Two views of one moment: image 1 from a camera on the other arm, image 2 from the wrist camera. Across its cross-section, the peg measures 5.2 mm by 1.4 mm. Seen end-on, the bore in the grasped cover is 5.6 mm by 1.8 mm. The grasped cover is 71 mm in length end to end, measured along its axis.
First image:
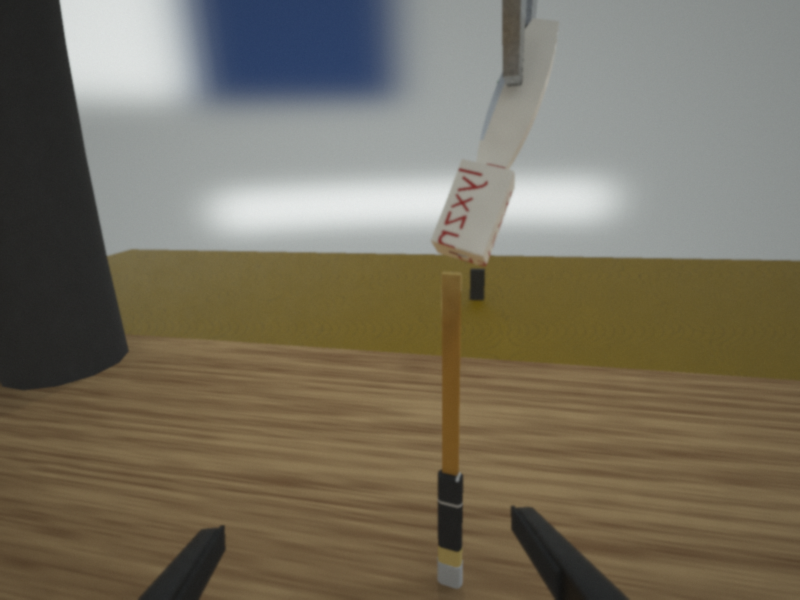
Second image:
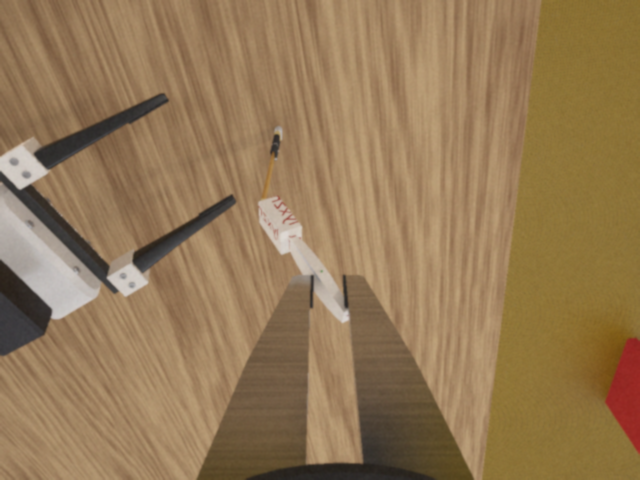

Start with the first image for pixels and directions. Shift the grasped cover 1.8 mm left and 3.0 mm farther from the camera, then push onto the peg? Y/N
No. That move goes the wrong way. Tilt the grasped cover's back end 19.7° left and 27.1° closer to the camera, pivoting on its leading end. Move the grasped cover 1.8 mm left and 3.0 mm closer to the camera. Then guide it straight on.
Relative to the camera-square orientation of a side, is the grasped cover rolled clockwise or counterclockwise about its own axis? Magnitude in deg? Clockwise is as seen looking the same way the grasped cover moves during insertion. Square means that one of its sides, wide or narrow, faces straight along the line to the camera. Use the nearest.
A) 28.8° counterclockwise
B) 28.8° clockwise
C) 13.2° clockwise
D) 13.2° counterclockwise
C
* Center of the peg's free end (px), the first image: [451, 272]
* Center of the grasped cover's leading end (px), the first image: [458, 254]
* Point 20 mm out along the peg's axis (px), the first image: [451, 195]
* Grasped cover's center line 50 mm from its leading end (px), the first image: [520, 88]
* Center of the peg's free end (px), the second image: [262, 203]
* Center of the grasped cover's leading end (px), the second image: [268, 209]
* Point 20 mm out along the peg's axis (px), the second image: [258, 224]
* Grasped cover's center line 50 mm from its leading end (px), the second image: [319, 279]
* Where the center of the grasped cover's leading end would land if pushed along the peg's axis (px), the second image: [269, 205]
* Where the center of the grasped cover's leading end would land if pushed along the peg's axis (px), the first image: [458, 269]
